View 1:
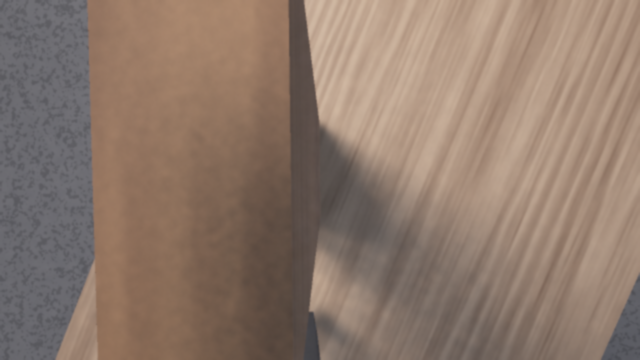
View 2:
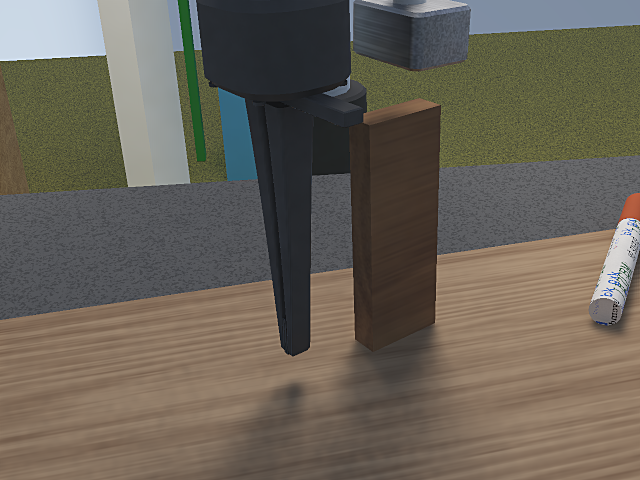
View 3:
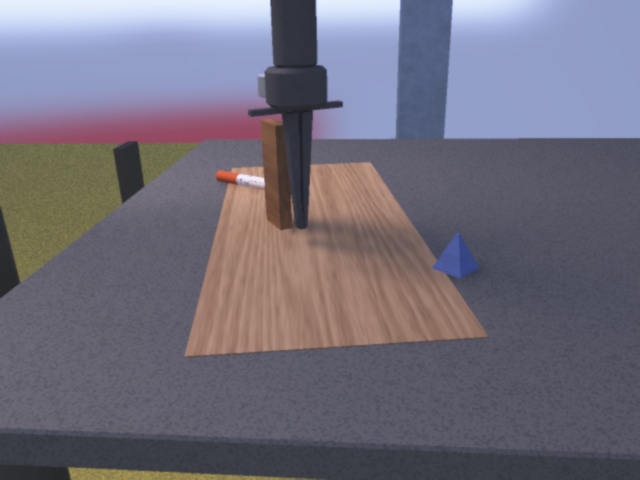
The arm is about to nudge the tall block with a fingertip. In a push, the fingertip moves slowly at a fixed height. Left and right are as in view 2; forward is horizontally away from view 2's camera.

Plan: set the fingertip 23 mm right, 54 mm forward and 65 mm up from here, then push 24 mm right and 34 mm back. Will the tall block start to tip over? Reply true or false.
true
